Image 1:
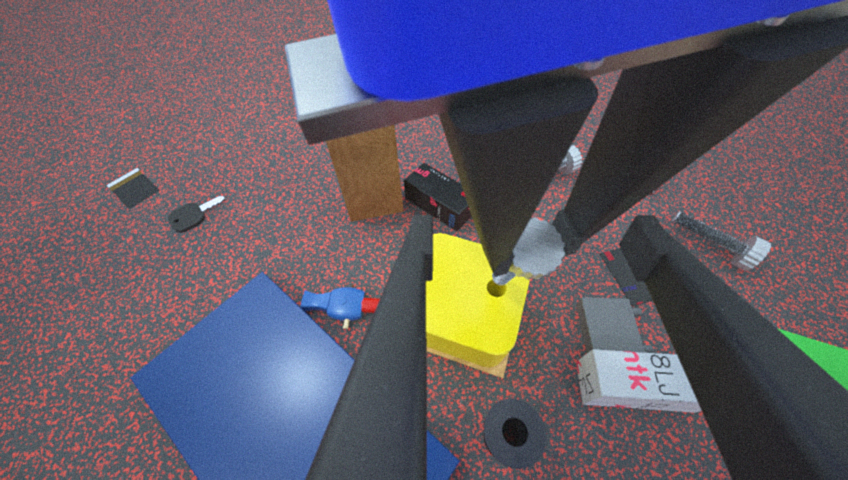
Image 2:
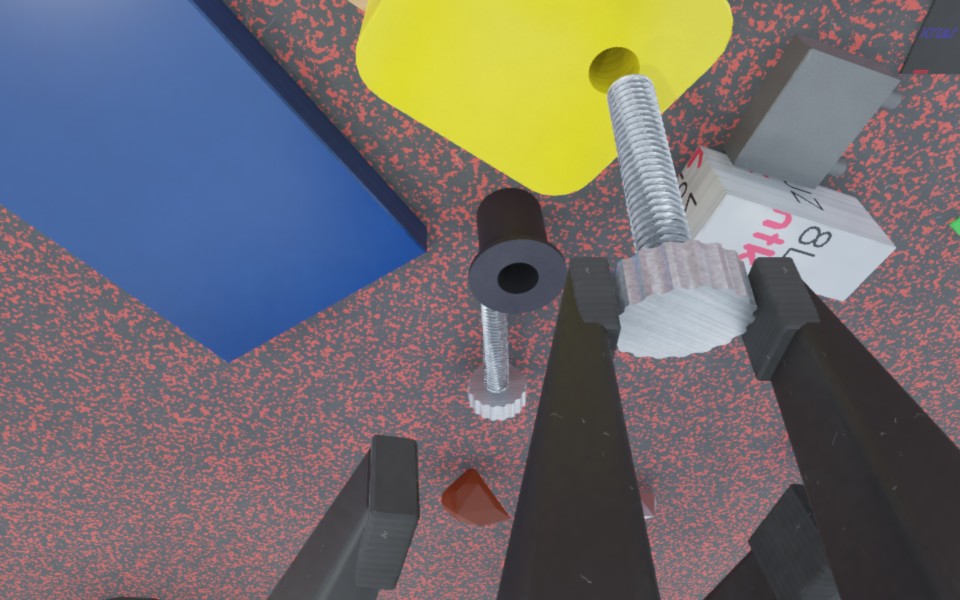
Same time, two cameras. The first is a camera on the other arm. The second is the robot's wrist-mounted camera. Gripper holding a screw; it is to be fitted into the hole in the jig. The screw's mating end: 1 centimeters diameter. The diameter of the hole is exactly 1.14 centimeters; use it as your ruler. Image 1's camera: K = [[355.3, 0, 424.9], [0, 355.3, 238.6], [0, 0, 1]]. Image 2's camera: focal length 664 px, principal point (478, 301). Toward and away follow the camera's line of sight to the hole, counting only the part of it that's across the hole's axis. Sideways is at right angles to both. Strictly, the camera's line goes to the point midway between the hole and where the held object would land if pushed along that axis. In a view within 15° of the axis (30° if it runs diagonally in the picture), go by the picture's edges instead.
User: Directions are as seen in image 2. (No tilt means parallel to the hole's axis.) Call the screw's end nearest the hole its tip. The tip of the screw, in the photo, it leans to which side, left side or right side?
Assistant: right
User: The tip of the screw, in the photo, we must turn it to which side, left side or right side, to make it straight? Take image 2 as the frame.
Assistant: left
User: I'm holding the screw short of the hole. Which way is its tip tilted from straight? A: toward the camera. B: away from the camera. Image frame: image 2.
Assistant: A
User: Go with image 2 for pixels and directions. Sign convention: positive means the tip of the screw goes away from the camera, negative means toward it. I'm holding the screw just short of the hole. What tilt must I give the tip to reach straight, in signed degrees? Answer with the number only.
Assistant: 11
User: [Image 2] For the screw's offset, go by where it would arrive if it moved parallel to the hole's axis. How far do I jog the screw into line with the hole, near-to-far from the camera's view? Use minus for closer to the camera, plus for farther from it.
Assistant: +1.1 mm
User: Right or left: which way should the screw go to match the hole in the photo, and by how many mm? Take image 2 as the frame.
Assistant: Left, 2.0 mm
